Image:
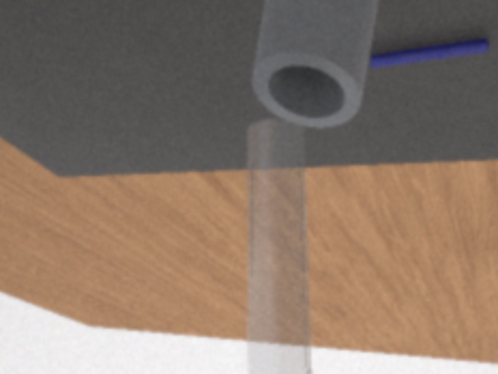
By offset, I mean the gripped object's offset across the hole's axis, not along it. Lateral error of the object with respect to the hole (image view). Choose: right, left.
Left
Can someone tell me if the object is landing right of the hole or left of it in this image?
It's landing left of it.
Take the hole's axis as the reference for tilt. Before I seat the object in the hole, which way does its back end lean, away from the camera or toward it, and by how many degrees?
Away from the camera, by 8 degrees.
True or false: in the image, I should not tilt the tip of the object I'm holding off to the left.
True
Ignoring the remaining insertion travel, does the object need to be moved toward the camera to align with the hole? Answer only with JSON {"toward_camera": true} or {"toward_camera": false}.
{"toward_camera": false}
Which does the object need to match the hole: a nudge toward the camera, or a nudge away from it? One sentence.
It needs a nudge away from the camera.
